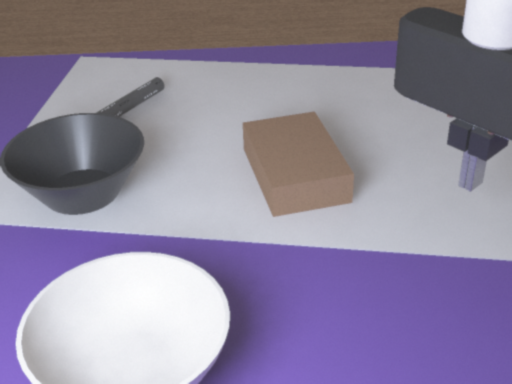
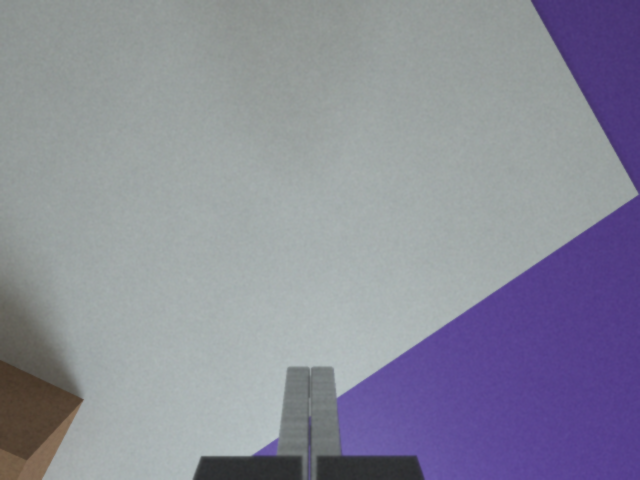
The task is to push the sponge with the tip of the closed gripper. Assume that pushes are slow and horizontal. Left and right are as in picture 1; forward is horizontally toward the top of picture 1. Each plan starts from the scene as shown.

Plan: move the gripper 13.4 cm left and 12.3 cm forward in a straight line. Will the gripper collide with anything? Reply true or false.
false

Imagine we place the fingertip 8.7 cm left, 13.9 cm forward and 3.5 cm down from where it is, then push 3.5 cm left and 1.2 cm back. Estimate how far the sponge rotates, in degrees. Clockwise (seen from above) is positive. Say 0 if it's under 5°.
-17

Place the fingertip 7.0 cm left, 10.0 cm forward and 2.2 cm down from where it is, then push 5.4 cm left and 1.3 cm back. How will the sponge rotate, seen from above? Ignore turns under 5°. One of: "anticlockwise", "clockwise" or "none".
none

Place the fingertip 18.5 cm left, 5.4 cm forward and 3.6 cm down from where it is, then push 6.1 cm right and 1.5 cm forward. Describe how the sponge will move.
It slides, and turns counterclockwise by about 35° (seen from above).

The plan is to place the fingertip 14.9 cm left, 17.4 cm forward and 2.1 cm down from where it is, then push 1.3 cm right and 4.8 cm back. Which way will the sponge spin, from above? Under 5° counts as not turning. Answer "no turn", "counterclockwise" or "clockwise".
no turn

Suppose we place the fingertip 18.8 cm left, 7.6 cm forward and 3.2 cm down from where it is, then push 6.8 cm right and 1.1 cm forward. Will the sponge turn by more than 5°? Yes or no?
No

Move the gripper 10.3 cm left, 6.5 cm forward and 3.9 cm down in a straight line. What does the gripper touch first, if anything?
The sponge

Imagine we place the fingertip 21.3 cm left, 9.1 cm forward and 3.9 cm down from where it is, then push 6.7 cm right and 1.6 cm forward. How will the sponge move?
It slides, and turns clockwise by about 25° (seen from above).

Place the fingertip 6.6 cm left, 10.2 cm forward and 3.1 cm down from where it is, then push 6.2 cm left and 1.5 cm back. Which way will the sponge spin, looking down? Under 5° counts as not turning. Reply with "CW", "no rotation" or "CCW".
no rotation

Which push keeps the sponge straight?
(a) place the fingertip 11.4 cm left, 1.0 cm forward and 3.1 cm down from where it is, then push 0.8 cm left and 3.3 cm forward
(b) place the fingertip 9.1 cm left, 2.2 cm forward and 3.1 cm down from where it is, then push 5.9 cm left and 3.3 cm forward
(a)

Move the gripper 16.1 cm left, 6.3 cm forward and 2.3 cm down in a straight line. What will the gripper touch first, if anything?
The sponge

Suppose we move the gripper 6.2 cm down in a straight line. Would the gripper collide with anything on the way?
Yes.
